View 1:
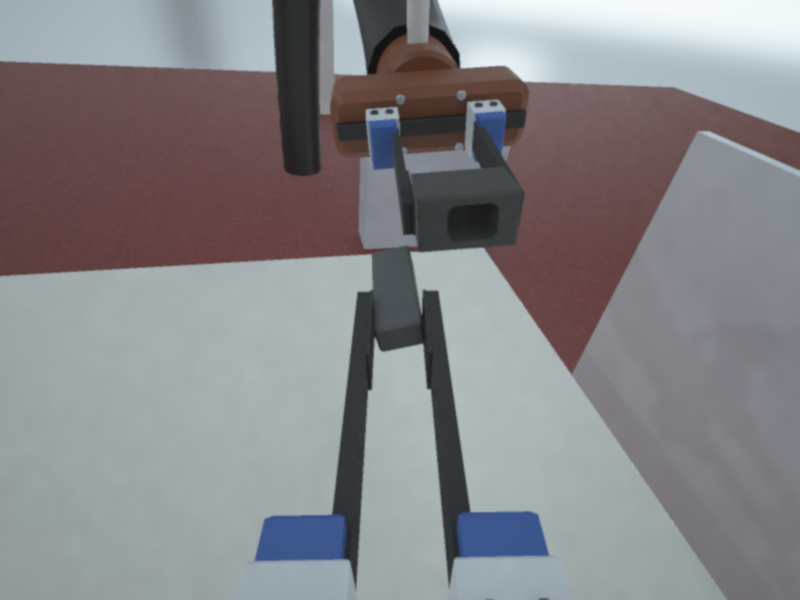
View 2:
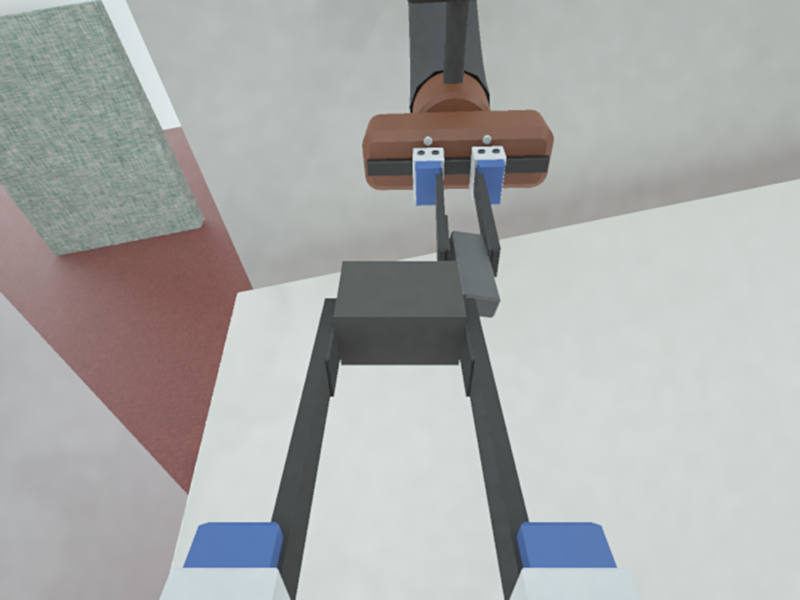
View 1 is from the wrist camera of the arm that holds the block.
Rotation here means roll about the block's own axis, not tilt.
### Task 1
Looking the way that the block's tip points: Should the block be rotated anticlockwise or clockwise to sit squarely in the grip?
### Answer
Clockwise
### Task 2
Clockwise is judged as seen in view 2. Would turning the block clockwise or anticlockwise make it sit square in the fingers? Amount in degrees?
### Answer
Anticlockwise, 12 degrees
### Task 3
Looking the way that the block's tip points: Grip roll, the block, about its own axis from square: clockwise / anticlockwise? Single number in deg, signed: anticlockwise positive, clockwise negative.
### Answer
12
